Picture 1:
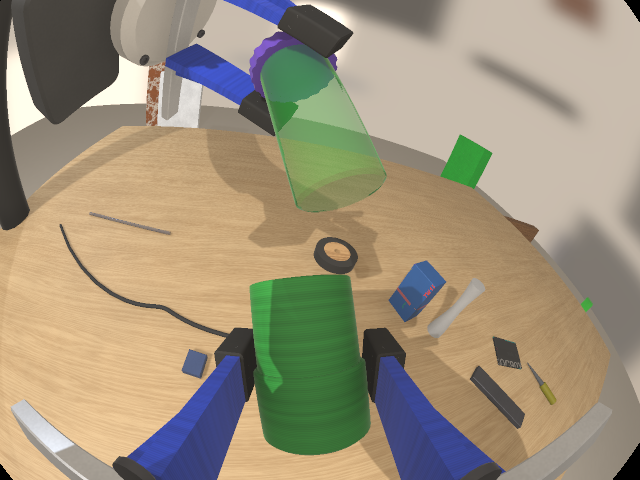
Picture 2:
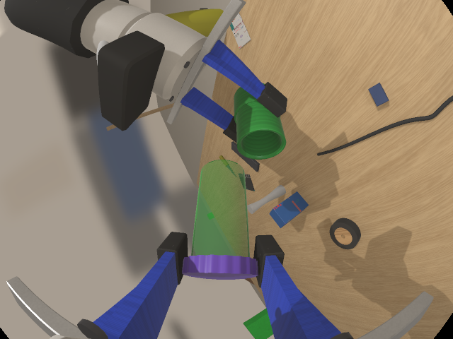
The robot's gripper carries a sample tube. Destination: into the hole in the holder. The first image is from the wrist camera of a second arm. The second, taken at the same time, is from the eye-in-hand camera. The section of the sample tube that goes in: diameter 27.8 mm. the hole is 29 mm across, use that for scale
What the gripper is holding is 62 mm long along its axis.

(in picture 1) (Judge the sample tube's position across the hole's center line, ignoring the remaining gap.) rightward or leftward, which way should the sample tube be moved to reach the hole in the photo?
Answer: leftward
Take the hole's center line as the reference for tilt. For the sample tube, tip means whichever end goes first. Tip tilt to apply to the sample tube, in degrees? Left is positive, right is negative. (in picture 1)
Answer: +10°
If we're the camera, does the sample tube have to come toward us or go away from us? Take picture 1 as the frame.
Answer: away from us
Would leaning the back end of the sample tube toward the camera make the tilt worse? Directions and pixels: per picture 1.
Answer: Yes
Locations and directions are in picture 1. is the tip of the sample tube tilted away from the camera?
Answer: yes
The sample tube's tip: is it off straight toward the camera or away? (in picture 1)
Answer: Away, by 6°.
